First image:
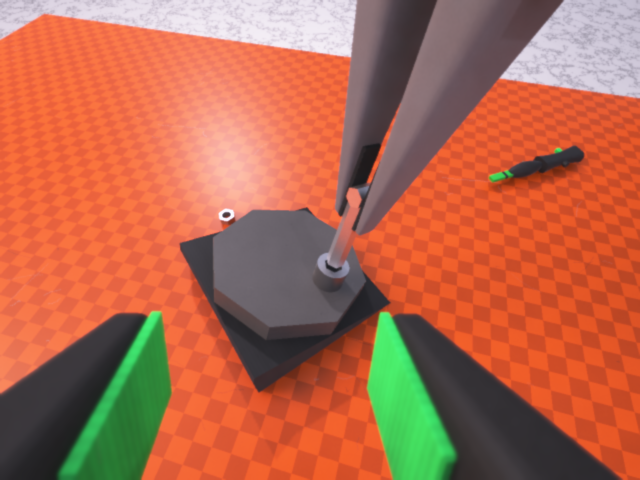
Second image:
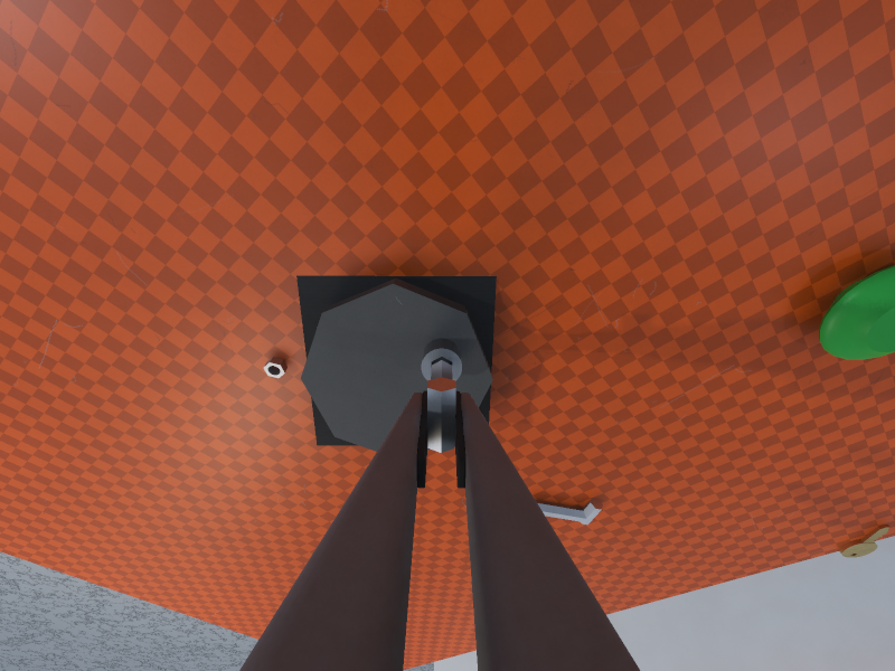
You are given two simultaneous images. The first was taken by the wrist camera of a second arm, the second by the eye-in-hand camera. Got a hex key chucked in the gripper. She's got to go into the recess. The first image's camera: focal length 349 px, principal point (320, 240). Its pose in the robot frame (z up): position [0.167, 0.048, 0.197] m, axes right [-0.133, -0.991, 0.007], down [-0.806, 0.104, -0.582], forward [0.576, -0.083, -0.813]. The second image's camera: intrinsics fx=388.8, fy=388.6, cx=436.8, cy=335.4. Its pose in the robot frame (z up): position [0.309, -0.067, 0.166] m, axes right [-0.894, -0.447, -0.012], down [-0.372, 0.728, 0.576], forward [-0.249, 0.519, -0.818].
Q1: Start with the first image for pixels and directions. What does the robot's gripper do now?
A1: It's lined up and straight, so push it straight in.
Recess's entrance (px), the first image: (333, 265)
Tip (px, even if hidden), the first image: (334, 262)
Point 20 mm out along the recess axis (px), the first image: (344, 238)
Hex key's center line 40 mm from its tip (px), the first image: (358, 204)
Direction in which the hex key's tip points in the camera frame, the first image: [-0.23, 0.68, 0.69]
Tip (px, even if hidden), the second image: (441, 370)
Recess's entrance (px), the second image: (441, 367)
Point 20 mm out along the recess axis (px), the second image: (441, 389)
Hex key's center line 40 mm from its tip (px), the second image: (441, 421)
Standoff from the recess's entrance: 2 mm
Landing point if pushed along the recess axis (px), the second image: (441, 367)
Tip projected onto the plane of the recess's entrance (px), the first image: (333, 265)
